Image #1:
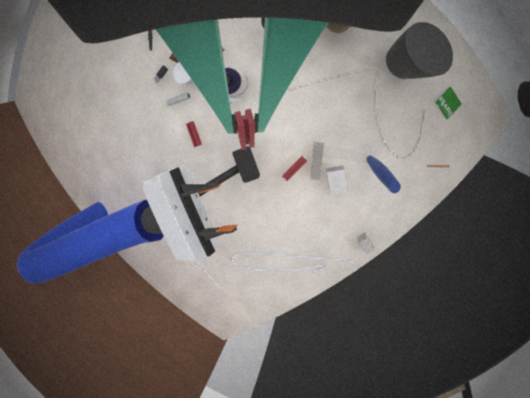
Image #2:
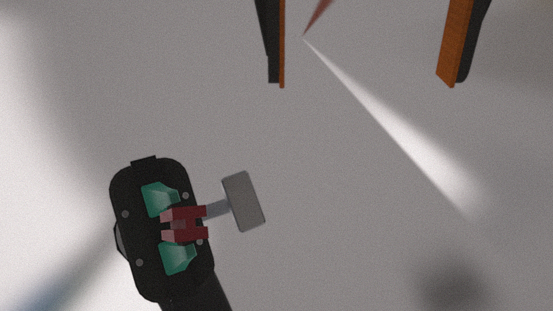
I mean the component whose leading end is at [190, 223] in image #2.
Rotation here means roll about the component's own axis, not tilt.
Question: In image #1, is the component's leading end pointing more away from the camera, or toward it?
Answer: Away
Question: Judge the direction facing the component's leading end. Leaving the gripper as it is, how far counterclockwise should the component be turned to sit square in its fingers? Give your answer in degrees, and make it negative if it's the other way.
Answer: 12
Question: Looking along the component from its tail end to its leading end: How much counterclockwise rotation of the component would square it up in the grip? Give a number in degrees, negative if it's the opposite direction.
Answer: -12
